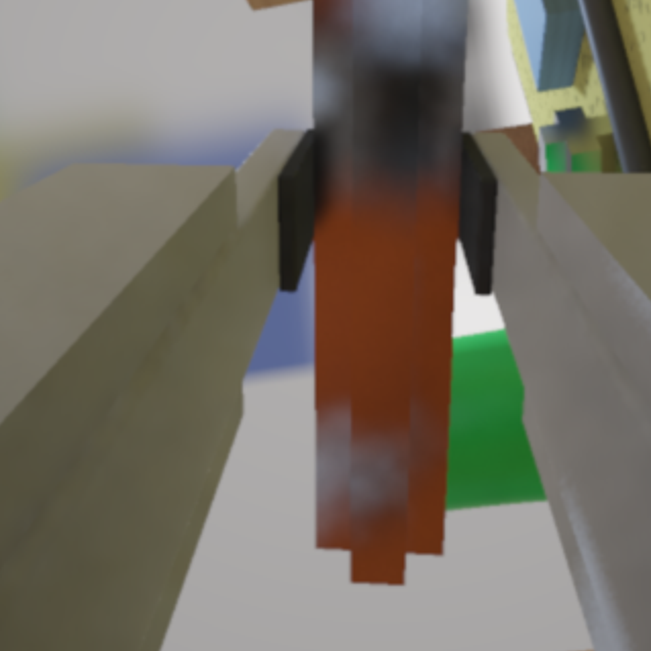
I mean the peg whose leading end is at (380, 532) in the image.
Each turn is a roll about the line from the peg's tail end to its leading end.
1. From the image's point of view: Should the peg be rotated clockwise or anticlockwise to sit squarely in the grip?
anticlockwise
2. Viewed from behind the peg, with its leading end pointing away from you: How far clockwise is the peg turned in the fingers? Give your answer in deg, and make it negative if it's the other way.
+2
